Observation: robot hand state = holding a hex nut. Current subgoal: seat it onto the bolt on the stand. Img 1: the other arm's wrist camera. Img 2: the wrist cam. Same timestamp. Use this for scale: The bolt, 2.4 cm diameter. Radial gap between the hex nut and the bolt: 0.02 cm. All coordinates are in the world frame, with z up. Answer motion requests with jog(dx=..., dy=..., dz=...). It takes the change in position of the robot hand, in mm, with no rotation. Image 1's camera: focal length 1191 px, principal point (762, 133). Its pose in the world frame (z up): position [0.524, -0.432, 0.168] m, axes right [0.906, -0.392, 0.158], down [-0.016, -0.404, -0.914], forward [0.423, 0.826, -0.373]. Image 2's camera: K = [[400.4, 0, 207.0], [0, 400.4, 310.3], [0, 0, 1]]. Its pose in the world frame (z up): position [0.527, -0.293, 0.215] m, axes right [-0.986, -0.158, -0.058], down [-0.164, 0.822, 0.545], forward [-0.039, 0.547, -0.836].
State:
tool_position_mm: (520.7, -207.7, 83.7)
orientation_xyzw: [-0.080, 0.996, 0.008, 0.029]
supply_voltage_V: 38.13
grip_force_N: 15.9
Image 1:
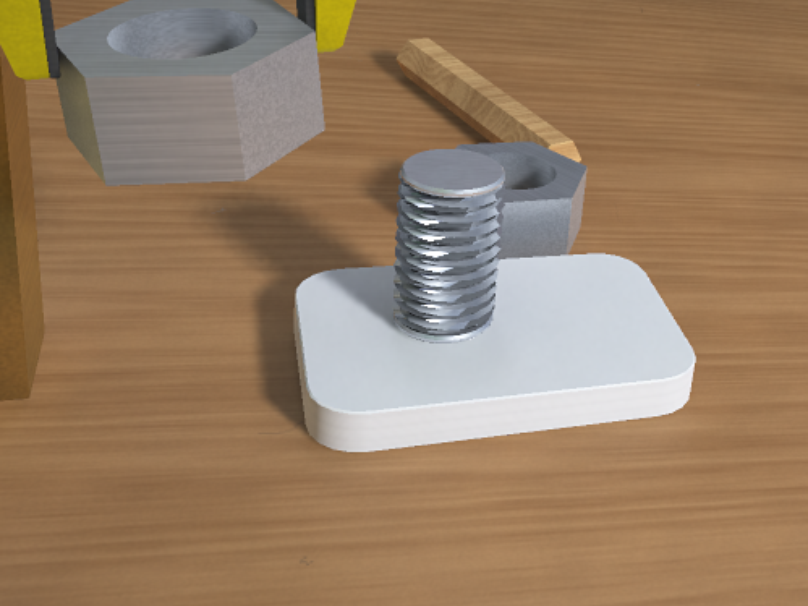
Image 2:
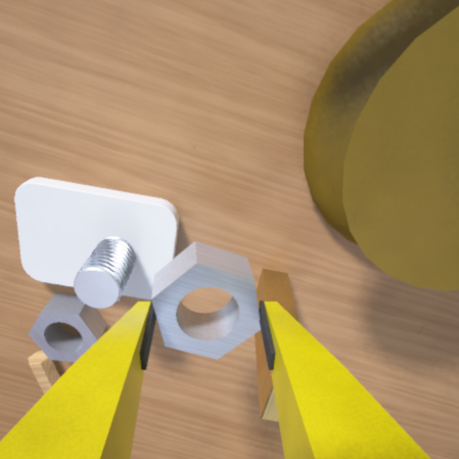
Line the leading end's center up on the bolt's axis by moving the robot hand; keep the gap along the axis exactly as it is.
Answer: jog(dx=51.6, dy=21.6, dz=0.0)
